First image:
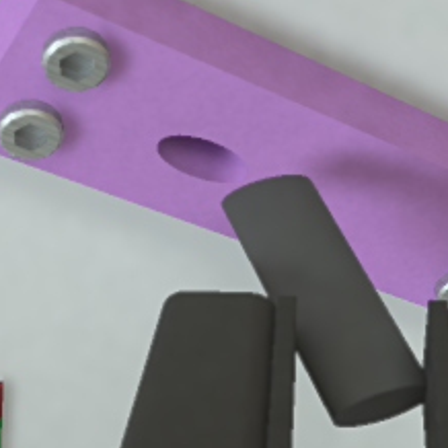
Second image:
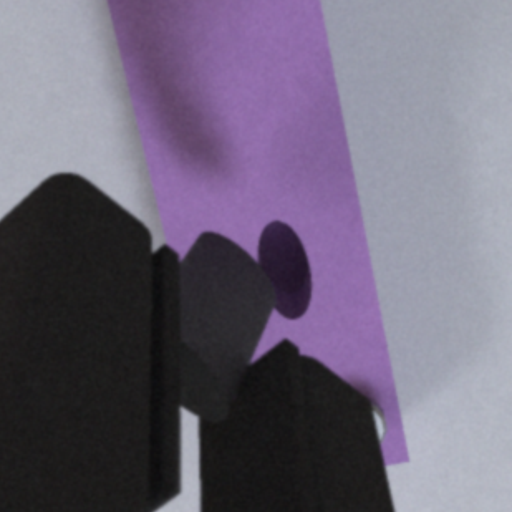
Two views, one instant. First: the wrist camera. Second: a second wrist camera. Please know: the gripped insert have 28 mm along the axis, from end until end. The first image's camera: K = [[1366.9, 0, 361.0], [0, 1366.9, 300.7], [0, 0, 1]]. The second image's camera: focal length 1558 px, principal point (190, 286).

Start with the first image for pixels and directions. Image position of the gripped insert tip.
(266, 193)
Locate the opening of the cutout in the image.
(203, 159)
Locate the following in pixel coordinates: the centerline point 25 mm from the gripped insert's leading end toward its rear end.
(369, 379)
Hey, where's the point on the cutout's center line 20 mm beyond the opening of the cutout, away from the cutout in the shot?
(231, 306)
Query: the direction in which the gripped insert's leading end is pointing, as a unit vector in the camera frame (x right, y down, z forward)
[-0.39, -0.67, 0.63]
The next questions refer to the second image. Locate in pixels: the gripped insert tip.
(236, 271)
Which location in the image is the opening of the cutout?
(284, 270)
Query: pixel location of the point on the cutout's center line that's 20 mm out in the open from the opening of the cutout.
(293, 363)
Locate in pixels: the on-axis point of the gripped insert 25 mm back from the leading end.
(187, 359)
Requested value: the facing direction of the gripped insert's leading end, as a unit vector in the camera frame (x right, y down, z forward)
[0.17, -0.27, 0.95]
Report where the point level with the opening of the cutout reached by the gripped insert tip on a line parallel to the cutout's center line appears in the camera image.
(236, 242)
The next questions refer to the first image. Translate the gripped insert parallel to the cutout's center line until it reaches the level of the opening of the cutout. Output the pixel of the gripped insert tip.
(255, 145)
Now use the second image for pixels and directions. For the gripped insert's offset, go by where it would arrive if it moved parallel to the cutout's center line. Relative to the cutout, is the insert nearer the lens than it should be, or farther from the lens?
Nearer
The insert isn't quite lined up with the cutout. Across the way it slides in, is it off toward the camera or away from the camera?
toward
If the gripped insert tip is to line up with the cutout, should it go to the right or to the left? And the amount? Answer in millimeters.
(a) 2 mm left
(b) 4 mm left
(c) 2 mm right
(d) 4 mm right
d
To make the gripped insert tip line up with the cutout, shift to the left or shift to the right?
Right
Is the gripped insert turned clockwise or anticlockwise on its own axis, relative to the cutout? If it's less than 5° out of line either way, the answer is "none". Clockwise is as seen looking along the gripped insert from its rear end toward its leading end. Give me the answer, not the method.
Anticlockwise
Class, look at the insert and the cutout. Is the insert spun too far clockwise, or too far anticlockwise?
anticlockwise
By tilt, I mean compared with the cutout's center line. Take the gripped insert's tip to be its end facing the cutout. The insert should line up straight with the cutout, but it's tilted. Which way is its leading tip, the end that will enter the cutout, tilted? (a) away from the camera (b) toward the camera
a
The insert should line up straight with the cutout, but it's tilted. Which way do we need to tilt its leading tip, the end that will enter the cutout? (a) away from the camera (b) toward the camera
b
